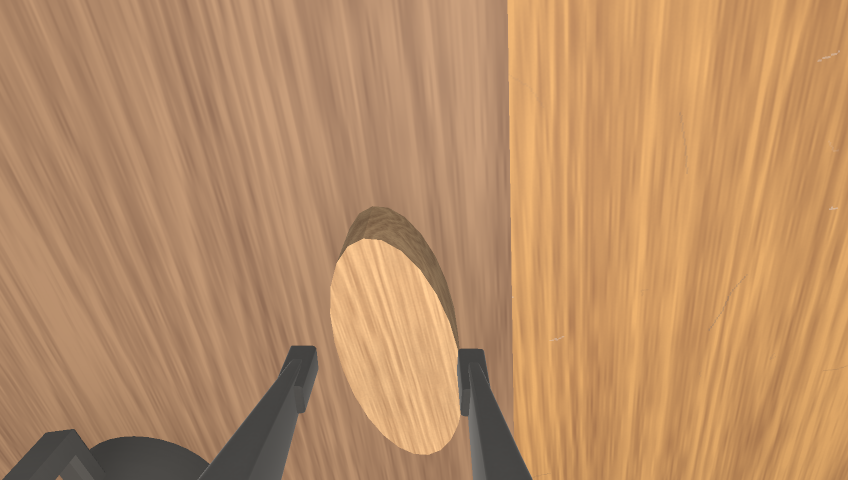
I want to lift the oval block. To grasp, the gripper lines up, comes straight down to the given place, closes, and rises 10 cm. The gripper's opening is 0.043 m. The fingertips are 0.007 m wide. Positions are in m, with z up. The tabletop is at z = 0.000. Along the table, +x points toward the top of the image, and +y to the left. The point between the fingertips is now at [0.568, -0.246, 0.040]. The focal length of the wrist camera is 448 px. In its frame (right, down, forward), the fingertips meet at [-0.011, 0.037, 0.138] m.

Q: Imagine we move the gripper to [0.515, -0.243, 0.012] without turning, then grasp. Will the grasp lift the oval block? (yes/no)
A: no

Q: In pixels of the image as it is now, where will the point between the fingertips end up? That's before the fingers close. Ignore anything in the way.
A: [389, 411]

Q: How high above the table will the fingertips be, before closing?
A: 0.012 m

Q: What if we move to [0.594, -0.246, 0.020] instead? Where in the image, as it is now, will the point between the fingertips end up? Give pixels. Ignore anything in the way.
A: [389, 253]

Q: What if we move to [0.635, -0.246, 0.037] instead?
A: [379, 139]

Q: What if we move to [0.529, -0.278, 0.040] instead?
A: [483, 447]

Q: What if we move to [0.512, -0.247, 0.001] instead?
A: [399, 398]

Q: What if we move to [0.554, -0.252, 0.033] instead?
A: [408, 377]

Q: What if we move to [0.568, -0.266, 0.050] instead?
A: [452, 381]
